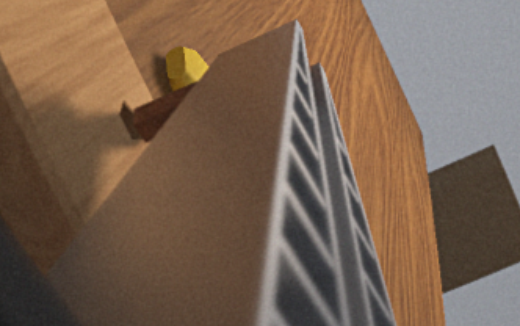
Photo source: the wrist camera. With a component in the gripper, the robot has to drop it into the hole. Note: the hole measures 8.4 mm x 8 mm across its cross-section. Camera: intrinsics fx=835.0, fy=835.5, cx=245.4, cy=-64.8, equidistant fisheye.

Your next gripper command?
Turn the component 13° clockwise, as seen from its back end. Shift the component 1.8 mm up in the image. Then guide it straight in.

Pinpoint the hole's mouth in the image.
(131, 121)

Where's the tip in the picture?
(142, 126)

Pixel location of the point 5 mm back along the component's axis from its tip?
(163, 117)

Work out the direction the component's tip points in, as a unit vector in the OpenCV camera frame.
[-0.89, 0.43, 0.18]

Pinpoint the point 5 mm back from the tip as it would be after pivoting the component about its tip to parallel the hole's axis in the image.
(163, 117)

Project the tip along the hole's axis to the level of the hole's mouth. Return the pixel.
(135, 129)
